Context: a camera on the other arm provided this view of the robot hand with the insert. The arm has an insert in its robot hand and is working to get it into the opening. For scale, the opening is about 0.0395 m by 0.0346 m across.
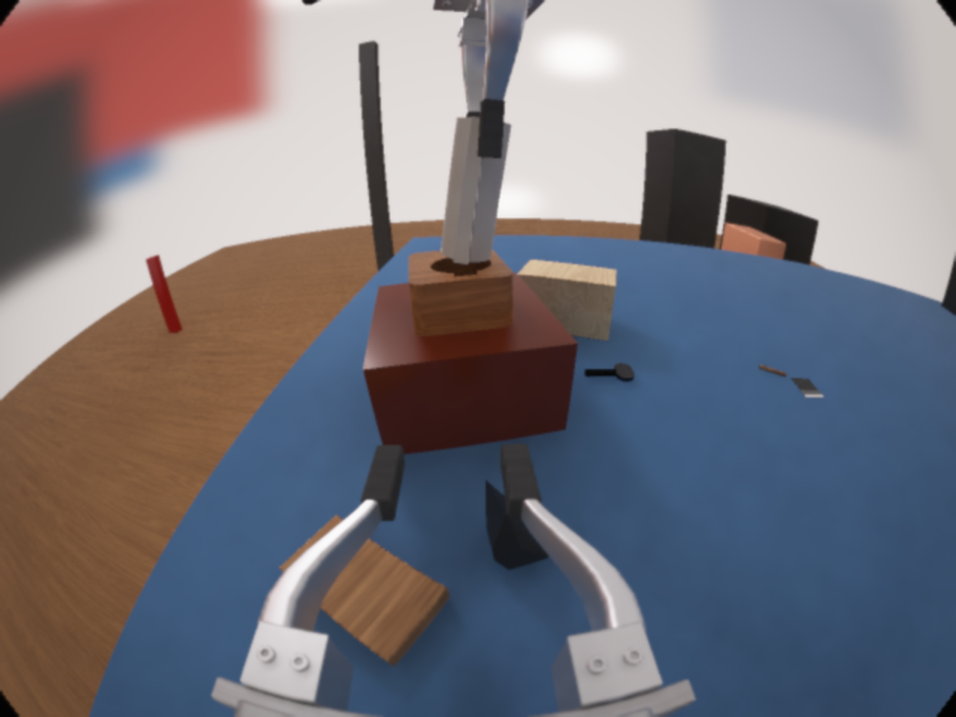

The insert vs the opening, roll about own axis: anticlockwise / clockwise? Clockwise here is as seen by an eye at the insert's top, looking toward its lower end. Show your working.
Across its lower end, its midline runs from (441, 250) to (490, 257)
Matched to the opening, that would run from (441, 252) to (490, 255)
So it's rolled about 17° clockwise
So: clockwise
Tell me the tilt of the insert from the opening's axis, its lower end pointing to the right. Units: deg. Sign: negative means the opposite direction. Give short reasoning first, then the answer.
Lower end at (465, 253)
50 mm back along its center line: (476, 171)
If it were straight, that would be at (462, 171)
The difference has a component of 14.6 px to the right
At about 1.78 px/mm, that's 14.6 / 1.78 = 8.2 mm
Its top leans asin(8.2 / 50) = 9° that way, so its lower end points to the left
So: -9
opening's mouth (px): (460, 263)
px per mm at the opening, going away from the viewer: 0.5
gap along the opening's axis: 3.1 mm
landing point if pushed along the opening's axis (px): (466, 258)
